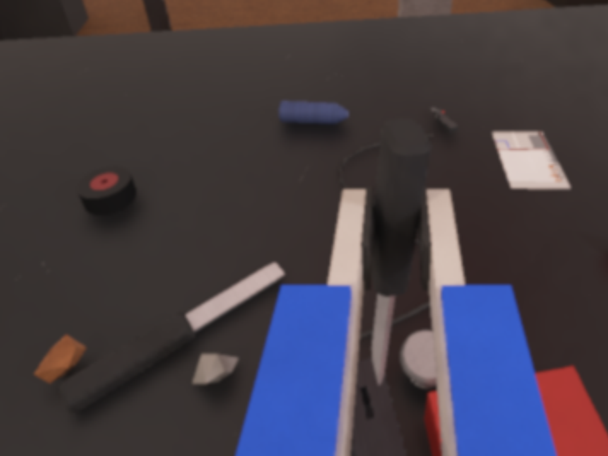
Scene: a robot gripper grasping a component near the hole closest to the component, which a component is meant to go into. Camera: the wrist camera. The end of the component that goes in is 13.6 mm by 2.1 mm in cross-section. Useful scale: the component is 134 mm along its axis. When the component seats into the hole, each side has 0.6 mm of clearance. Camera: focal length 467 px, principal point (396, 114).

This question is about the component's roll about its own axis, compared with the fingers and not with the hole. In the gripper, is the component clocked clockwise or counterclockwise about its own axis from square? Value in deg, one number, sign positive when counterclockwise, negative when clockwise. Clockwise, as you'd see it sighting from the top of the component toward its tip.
+16
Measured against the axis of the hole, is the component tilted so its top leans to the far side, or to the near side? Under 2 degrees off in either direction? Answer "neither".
neither
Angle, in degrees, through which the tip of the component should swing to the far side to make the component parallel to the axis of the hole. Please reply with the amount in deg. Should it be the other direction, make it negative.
+1
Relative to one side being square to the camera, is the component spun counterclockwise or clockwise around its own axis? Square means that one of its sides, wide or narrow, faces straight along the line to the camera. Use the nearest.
counterclockwise
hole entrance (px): (366, 401)
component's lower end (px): (376, 370)
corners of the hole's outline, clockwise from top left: (360, 387), (366, 385), (373, 416), (367, 418)
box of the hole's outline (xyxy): [360, 385, 373, 418]
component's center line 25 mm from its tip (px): (380, 339)
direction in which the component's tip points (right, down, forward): [-0.09, 0.84, 0.54]
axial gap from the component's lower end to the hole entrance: 26 mm
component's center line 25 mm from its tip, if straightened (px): (377, 340)
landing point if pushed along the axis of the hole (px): (375, 399)
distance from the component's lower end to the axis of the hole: 4 mm
